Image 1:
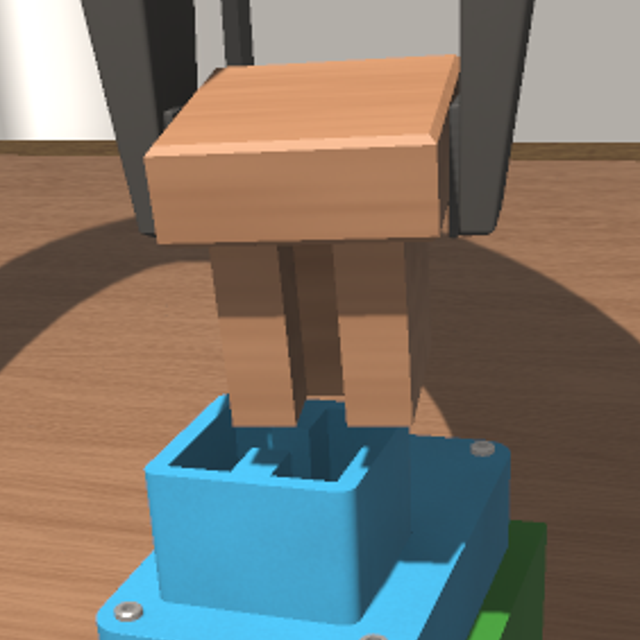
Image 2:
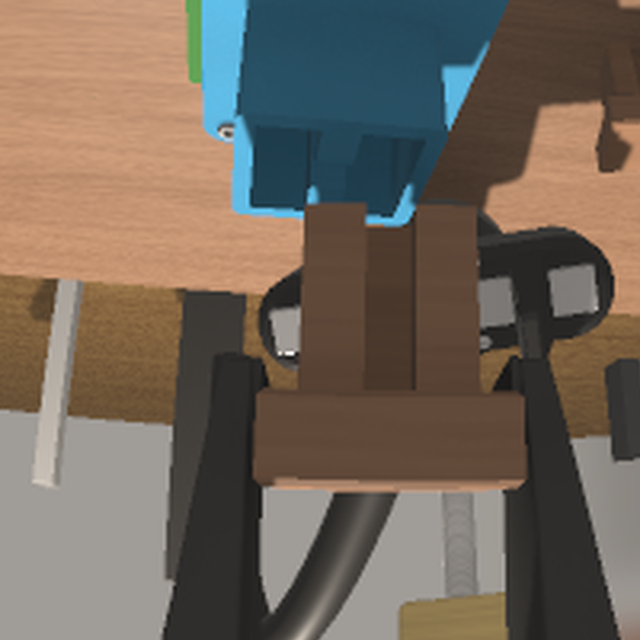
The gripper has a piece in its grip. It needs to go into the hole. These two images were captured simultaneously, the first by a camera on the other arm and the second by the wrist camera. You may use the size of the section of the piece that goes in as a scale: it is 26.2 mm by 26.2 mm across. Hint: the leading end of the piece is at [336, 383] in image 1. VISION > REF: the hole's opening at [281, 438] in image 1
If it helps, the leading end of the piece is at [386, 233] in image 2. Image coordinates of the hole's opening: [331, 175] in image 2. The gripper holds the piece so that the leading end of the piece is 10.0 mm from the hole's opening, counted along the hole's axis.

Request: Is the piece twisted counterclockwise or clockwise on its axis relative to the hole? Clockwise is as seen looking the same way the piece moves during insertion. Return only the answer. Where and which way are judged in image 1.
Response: counterclockwise
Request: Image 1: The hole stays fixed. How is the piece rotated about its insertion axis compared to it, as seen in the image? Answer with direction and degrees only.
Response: counterclockwise 8 degrees
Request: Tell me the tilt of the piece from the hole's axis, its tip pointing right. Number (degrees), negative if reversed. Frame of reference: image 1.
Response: 2
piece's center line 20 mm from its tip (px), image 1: [325, 258]
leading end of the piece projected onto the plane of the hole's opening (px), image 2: [385, 181]
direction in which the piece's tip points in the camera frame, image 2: [0.02, -0.94, 0.33]
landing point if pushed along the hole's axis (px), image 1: [338, 444]
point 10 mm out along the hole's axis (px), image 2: [330, 227]
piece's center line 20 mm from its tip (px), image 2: [386, 350]
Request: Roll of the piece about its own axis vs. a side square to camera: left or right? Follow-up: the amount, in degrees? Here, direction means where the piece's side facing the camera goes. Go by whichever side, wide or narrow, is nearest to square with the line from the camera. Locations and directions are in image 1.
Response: 11° left
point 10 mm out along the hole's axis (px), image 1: [277, 378]
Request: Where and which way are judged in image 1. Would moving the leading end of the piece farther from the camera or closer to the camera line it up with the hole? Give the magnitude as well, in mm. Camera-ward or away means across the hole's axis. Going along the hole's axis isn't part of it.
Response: 4 mm farther
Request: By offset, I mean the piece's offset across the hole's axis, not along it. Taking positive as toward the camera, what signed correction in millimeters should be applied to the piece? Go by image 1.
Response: -4 mm
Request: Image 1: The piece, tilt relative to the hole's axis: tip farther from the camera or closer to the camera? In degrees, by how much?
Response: 6° farther
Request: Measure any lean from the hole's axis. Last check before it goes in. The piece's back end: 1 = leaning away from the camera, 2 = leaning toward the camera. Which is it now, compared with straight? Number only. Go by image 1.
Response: 2
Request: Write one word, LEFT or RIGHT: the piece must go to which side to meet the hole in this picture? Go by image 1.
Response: LEFT
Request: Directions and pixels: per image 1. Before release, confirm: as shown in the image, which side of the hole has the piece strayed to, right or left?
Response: Right
